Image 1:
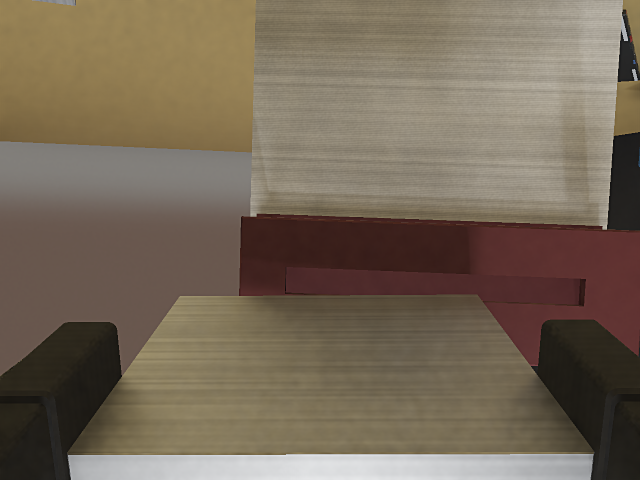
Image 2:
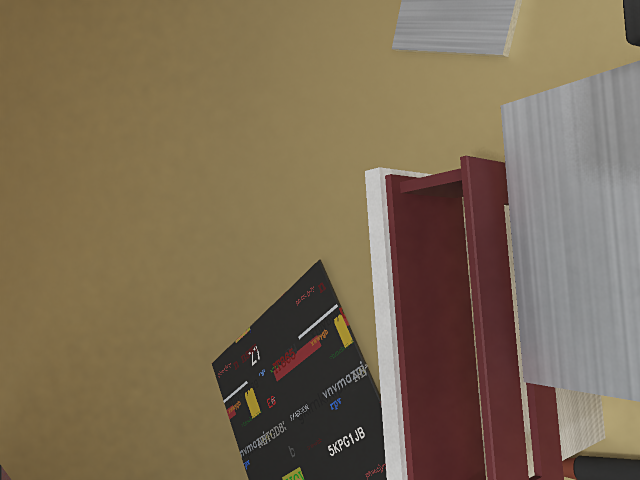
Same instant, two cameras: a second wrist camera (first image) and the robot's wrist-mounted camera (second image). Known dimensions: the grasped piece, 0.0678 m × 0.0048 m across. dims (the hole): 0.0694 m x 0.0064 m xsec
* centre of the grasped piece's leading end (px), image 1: (328,304)
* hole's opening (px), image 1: (433,286)
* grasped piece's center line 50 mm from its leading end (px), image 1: (328,424)
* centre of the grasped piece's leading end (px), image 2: (517,242)
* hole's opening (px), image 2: (523,339)
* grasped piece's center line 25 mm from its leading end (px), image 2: (614,235)
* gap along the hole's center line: 4 mm
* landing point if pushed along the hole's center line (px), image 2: (504,243)
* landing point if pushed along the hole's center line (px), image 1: (328,302)
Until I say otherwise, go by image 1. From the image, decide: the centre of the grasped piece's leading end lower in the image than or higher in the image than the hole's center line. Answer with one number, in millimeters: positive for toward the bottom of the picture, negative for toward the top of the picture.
4
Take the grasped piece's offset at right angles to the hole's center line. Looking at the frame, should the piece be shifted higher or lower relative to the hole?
Higher
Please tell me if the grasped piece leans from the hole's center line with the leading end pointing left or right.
left
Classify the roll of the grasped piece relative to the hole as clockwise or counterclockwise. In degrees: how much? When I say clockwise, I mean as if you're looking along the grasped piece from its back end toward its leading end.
counterclockwise, 2 deg
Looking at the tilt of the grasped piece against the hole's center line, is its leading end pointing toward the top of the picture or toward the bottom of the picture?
up
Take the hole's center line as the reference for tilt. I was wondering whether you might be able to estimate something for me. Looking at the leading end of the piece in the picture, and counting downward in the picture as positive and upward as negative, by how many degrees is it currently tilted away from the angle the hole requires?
-10°
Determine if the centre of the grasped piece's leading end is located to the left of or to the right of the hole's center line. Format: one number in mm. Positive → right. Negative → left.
-24
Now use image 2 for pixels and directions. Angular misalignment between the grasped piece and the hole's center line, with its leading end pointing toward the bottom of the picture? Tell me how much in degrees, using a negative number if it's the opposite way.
-3
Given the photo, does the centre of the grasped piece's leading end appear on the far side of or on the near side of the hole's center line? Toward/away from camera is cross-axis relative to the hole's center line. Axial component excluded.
near side
